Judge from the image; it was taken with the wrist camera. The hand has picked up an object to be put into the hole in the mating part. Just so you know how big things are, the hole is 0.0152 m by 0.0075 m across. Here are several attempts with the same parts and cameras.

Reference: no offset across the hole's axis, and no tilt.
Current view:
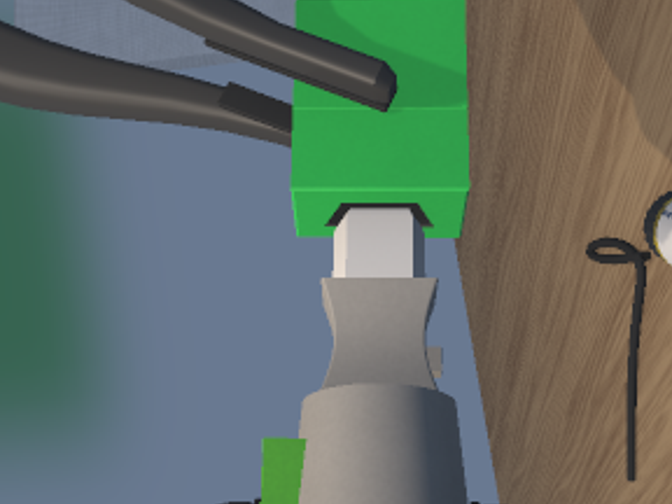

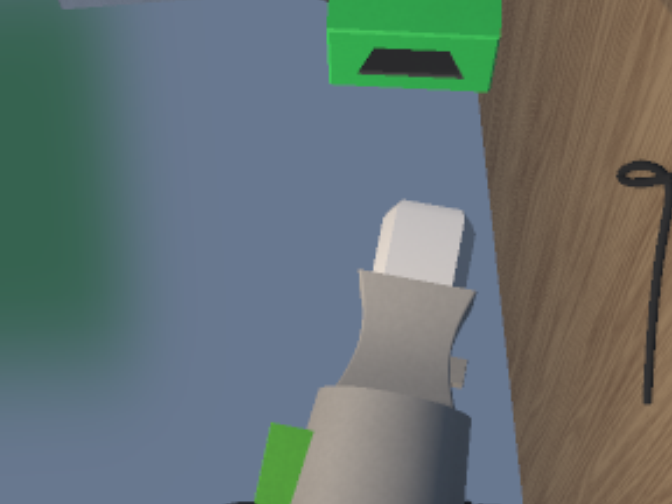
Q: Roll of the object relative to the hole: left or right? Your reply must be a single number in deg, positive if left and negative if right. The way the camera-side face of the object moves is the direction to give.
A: 0

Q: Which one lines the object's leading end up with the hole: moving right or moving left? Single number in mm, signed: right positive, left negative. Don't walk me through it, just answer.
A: -4.2

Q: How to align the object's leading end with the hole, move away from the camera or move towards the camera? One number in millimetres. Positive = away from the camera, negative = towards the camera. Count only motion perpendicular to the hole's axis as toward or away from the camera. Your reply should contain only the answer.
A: 2.5
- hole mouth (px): (411, 63)
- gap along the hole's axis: 24.4 mm

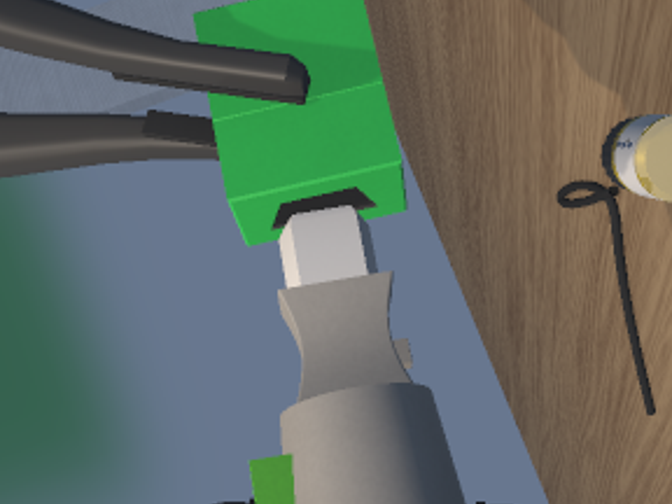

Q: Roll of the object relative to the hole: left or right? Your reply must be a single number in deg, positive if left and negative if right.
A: -4

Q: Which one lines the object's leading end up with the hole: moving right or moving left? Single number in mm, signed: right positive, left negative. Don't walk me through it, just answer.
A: 0.2

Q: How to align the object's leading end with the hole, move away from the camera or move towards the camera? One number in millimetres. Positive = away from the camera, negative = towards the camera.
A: 0.1
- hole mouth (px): (321, 207)
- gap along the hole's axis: 1.6 mm

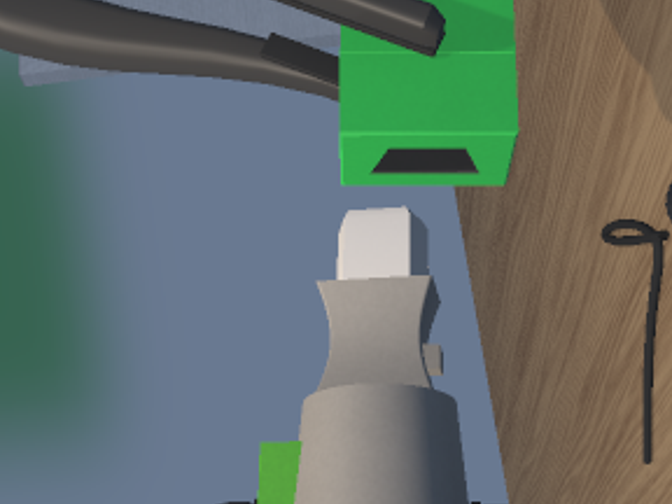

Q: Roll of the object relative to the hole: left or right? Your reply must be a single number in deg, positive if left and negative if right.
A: 9

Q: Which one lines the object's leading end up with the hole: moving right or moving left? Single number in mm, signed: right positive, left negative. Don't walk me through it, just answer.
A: 6.7

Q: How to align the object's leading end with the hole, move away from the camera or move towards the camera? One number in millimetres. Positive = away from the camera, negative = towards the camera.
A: -2.6
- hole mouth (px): (425, 161)
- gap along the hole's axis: 7.4 mm

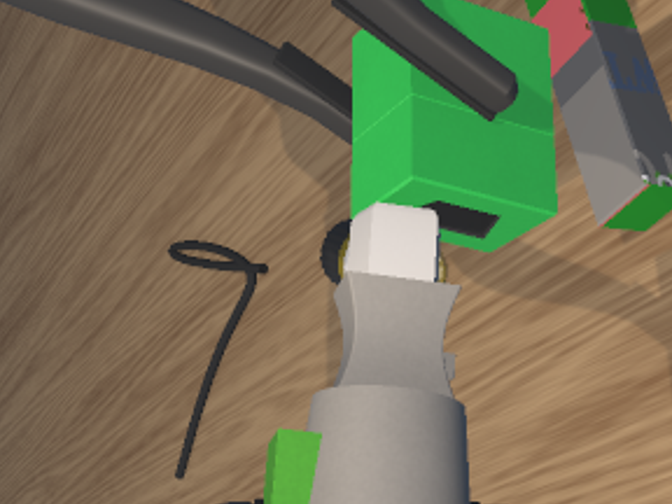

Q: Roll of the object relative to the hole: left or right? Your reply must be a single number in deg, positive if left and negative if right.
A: 19

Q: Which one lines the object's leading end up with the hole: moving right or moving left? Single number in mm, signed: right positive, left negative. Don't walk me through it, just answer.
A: 7.6

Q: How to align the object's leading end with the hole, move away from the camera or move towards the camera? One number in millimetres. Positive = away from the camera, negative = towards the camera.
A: 3.7
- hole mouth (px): (453, 218)
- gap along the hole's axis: 0.6 mm

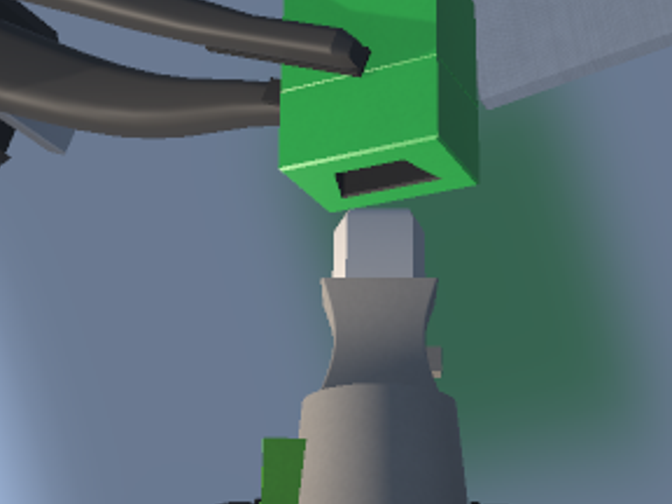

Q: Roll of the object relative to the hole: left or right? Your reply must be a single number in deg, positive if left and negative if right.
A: -25

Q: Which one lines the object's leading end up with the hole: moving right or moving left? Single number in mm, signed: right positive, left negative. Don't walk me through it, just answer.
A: 0.1

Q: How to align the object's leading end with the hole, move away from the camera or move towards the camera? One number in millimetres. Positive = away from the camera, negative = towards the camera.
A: -0.2
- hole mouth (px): (380, 178)
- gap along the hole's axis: 6.0 mm

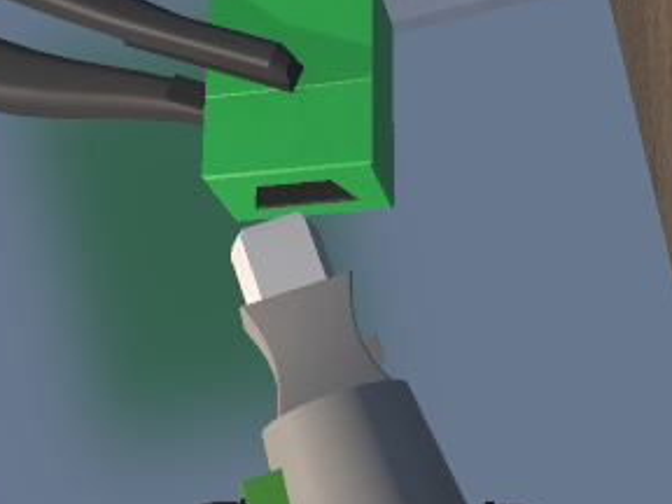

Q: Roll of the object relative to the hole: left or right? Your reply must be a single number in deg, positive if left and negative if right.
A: -13

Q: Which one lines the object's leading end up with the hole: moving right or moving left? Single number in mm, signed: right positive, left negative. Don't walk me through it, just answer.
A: 4.2

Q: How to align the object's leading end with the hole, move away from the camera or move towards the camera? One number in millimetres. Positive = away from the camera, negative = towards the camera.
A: 2.5
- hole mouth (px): (300, 194)
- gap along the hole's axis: 6.2 mm
